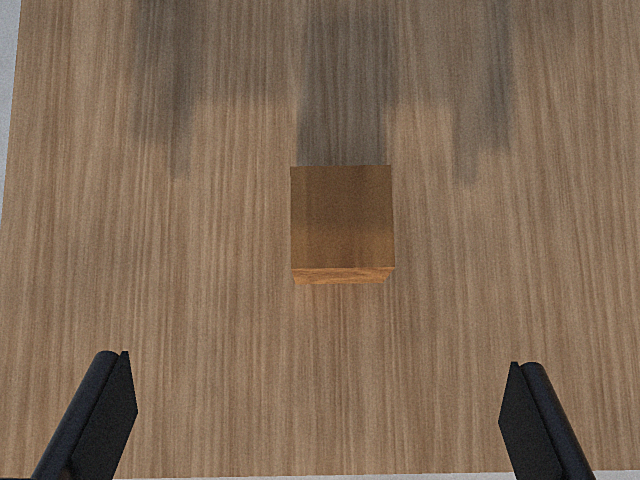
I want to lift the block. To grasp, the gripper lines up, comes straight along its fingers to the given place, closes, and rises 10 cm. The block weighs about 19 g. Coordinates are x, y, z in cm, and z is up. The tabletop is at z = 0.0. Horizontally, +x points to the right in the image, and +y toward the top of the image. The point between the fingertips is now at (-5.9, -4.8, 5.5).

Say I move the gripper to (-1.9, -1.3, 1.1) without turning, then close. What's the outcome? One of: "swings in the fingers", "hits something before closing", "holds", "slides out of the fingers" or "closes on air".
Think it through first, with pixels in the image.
Open fingertips: (302, 267) and (579, 274)
Their height above the table: 1.1 cm
Way in: a finger hits the block at (291, 270).
Answer: hits something before closing
